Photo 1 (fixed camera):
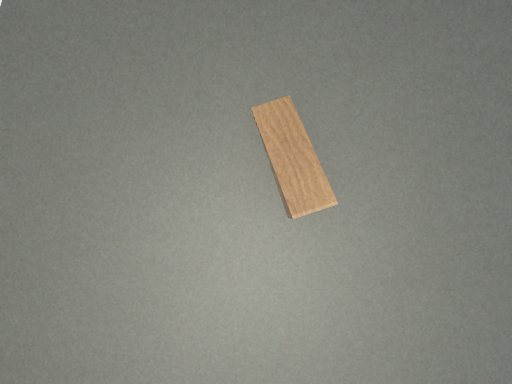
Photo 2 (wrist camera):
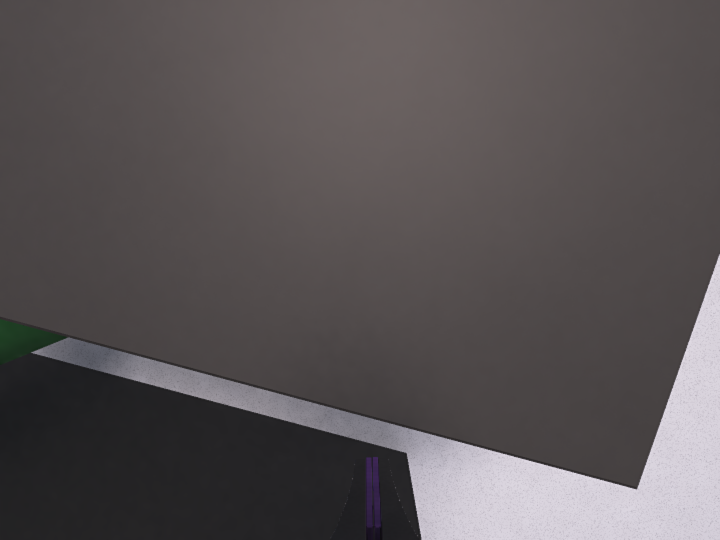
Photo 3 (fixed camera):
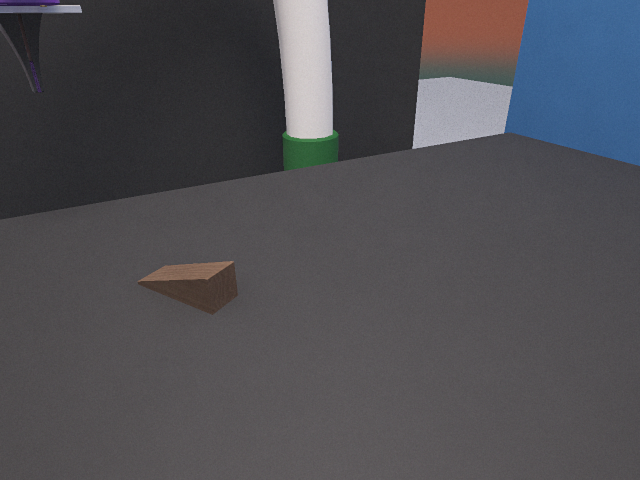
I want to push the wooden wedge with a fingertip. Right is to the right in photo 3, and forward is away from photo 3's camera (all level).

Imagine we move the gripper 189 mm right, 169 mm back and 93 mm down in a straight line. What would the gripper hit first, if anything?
Nothing
